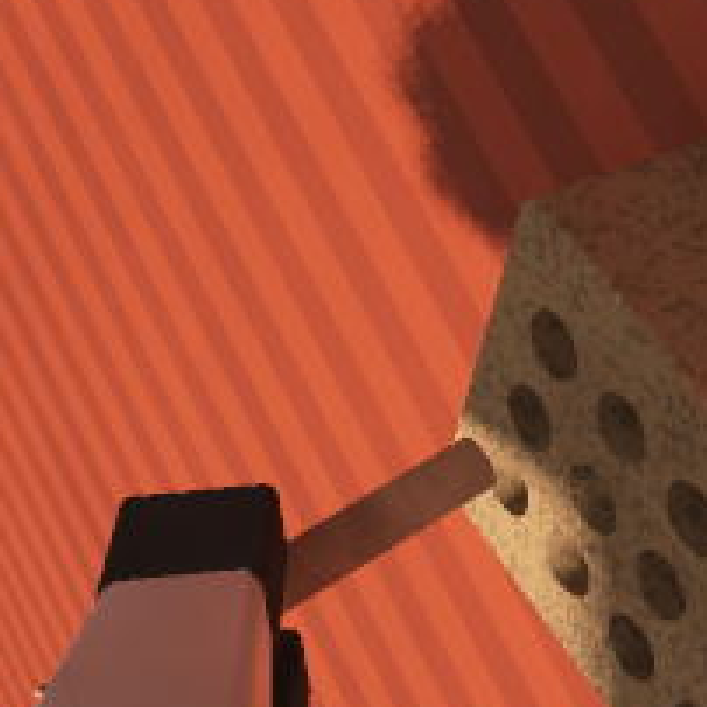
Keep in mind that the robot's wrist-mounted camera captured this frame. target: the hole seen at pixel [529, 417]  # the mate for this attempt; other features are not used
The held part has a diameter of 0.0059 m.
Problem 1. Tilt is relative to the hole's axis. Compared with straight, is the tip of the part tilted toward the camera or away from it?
The tip is tilted 5.0° toward the camera.
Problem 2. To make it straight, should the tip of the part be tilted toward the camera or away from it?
The tip should be tilted 5.0° away from the camera.
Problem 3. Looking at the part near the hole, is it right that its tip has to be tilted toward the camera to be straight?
No
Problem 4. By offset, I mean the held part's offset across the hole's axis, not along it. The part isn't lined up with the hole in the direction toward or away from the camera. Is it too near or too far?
Too near
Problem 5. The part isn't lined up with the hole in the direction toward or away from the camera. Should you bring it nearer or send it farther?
Farther
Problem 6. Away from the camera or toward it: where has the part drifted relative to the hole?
Toward it
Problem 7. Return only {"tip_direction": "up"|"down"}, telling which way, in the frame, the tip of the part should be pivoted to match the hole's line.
{"tip_direction": "down"}
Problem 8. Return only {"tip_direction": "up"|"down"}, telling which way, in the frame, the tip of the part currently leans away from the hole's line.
{"tip_direction": "up"}
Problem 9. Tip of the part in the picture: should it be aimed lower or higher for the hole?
lower
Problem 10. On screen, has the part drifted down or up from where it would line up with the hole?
Down
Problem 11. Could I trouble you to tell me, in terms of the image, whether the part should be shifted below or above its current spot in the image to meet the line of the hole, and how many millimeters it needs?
Above, 2 mm
